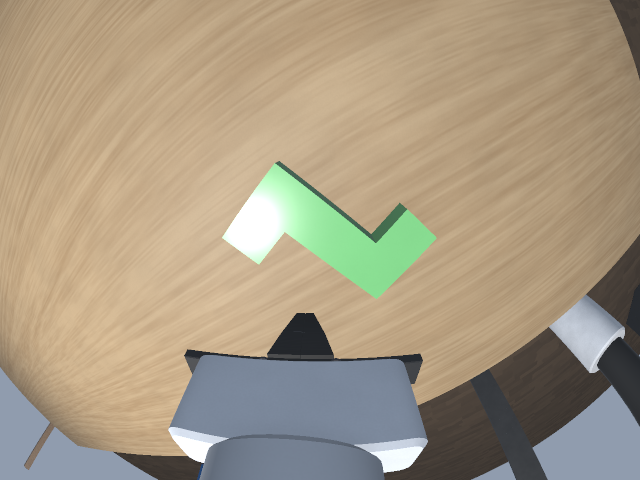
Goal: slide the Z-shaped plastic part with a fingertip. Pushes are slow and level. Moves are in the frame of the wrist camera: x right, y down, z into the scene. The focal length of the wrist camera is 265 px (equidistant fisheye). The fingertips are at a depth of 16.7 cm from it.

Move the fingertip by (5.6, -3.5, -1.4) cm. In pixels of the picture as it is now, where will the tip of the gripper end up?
(397, 264)

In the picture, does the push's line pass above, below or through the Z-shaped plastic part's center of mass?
Below it

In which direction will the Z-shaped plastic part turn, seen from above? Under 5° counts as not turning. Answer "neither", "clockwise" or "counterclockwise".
counterclockwise

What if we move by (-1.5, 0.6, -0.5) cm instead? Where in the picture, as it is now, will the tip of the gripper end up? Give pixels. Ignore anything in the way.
(282, 326)

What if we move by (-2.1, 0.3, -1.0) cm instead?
(271, 325)

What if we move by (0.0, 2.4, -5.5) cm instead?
(300, 394)
